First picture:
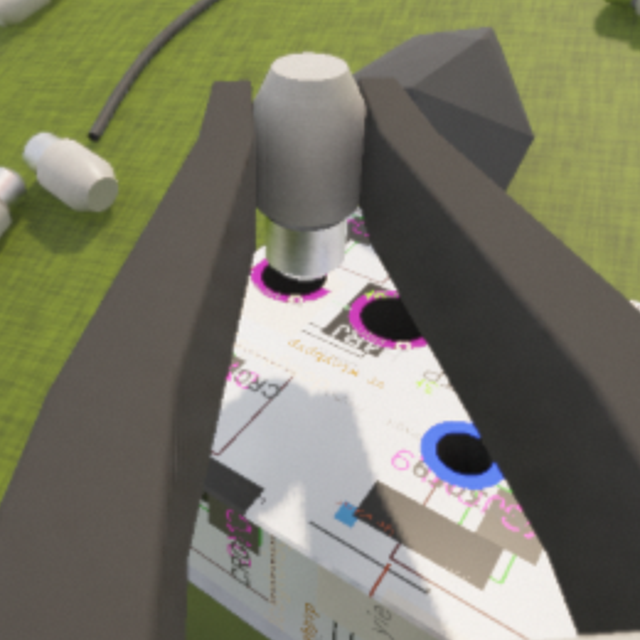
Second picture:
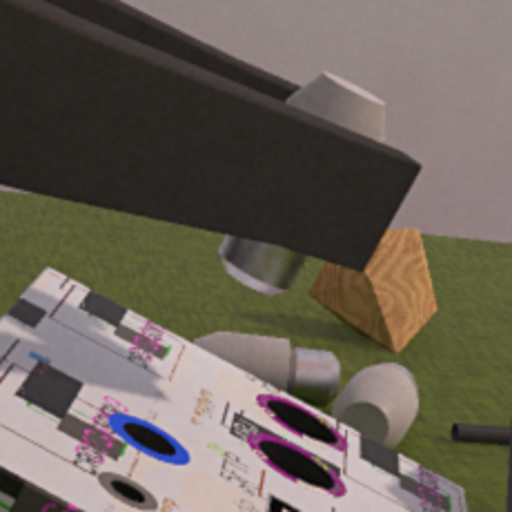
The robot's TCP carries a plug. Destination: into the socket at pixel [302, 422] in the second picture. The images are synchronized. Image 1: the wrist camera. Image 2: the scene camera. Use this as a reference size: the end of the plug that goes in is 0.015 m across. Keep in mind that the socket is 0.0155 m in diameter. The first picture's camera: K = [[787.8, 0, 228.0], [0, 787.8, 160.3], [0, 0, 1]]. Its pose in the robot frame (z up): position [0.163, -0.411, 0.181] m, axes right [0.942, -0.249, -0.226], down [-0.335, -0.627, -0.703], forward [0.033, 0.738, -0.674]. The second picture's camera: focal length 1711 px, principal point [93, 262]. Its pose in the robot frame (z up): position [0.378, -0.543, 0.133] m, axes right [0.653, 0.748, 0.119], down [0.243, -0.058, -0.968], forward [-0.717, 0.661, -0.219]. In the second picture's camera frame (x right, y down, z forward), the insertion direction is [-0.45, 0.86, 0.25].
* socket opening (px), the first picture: [293, 276]
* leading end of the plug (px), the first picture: [304, 262]
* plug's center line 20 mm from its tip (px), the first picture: [306, 168]
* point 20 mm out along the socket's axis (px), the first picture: [295, 202]
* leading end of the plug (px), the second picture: [249, 279]
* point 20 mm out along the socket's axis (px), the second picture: [352, 334]
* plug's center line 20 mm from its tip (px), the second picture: [302, 183]
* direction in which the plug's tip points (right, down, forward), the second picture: [-0.45, 0.86, 0.25]
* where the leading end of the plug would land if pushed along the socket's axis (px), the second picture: [189, 389]
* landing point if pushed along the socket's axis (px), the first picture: [301, 359]
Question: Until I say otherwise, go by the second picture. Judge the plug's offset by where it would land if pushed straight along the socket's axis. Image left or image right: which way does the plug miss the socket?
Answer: Image left
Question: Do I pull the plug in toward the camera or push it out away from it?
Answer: Push it out away from the camera, 18 mm.
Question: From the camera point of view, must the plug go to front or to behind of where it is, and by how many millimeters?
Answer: To behind, 18 mm
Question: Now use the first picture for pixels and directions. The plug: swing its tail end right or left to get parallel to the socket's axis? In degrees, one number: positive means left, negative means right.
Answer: 0
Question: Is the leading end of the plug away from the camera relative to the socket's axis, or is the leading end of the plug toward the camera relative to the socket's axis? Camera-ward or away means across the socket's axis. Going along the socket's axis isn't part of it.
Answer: toward
